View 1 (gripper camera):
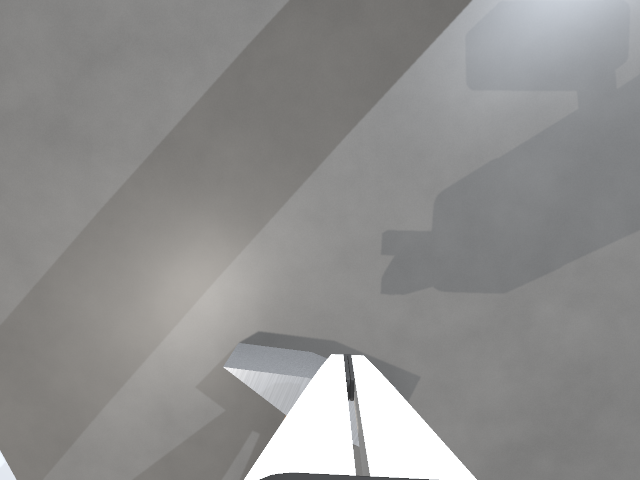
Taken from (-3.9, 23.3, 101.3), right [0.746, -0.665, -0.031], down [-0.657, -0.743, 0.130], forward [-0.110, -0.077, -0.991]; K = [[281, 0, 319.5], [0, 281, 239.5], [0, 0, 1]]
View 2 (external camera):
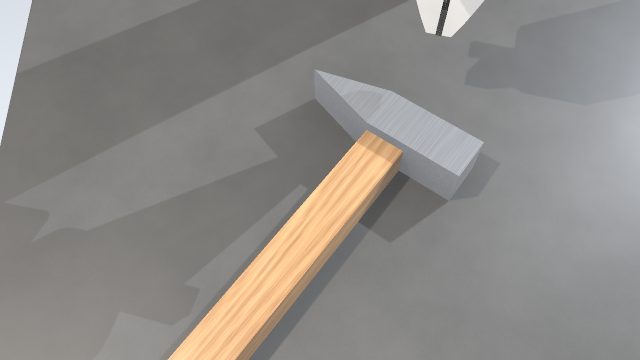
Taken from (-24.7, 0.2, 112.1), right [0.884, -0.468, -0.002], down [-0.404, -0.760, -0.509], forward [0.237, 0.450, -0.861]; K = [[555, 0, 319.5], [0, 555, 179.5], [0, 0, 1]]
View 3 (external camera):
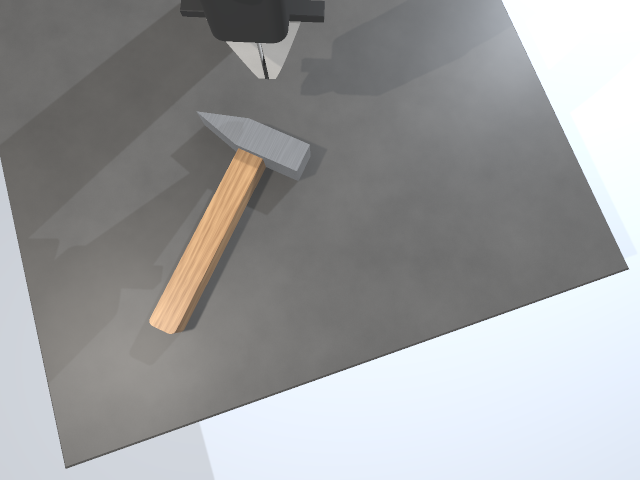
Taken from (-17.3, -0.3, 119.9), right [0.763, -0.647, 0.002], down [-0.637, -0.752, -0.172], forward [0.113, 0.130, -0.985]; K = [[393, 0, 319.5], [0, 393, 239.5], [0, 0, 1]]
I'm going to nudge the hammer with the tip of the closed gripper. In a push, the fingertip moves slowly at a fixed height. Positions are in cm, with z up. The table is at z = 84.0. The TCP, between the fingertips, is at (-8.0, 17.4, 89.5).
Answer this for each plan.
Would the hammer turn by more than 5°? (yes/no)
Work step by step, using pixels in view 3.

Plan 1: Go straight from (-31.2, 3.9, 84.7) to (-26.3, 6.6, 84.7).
Center of mass: (257, 154)
Path: (163, 378) to (190, 315)
The line of the push goes through the center of mass.
That leaves almost no lever to turn it.
Answer: no
